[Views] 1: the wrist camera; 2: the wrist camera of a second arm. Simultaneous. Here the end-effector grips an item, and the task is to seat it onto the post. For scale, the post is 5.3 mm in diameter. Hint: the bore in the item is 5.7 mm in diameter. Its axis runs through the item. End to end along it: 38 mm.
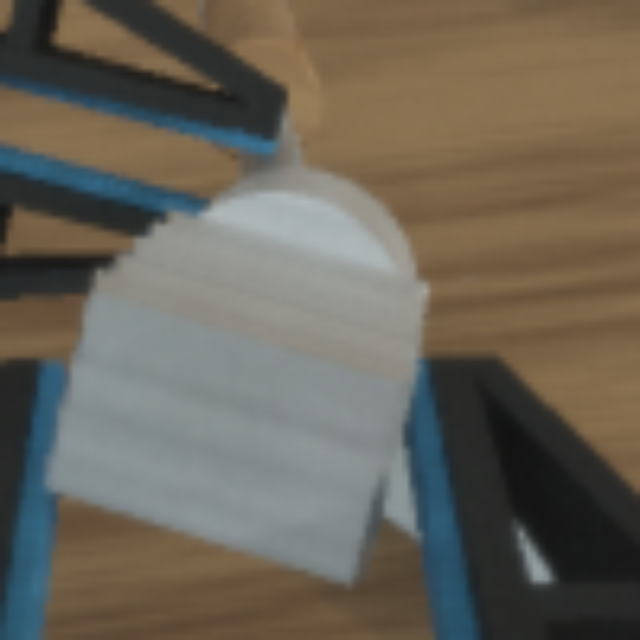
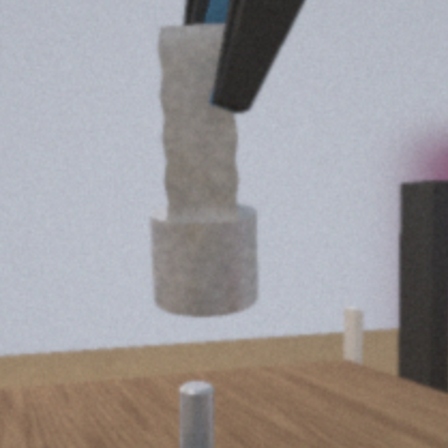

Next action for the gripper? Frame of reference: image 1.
Swing the item's rear end 7.9 degrees right and 3.9 degrees down in the image, pivoting on its leading end. Move the item 1.4 mm up in the image. Then guide it straight on.
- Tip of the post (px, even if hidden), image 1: [283, 225]
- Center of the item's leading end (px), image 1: [297, 290]
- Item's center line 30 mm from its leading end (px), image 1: [242, 394]
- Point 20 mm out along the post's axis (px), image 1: [297, 293]
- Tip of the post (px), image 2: [197, 385]
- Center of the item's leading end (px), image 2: [206, 299]
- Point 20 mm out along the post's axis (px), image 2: [197, 254]
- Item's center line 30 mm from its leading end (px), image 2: [199, 93]
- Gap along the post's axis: 13.1 mm
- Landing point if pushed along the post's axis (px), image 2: [205, 384]
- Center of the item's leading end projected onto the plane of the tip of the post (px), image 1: [288, 245]
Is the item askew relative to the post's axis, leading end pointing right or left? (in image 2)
Right
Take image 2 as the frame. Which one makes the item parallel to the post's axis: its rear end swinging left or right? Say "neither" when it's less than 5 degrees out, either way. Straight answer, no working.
neither
